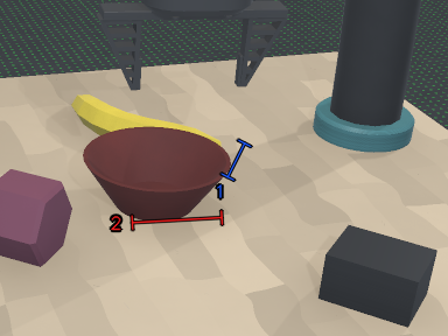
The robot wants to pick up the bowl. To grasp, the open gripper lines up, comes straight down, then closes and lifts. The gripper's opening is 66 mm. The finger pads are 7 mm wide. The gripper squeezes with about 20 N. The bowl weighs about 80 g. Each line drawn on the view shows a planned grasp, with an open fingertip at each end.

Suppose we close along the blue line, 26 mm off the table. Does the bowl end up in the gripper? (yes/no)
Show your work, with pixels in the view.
Open fingertips: [227, 176] and [244, 143]
Way in: a finger hits the bowl at [230, 162].
Answer: no
